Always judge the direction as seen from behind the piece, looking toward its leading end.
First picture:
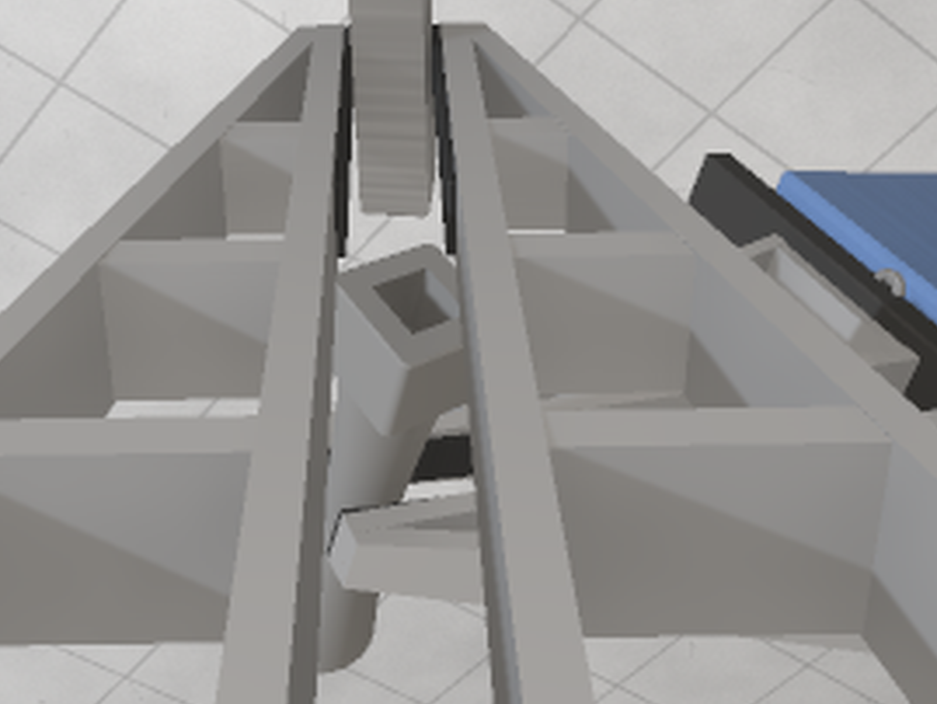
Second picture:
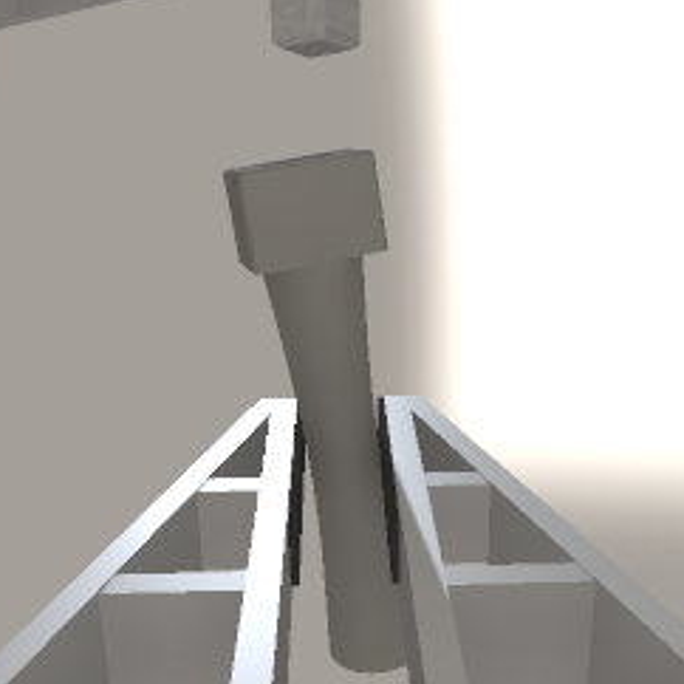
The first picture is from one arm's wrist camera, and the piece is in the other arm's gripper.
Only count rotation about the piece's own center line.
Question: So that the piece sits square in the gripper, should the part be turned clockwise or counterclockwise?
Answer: Counterclockwise

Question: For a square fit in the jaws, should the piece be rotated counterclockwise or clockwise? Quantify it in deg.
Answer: 12° counterclockwise
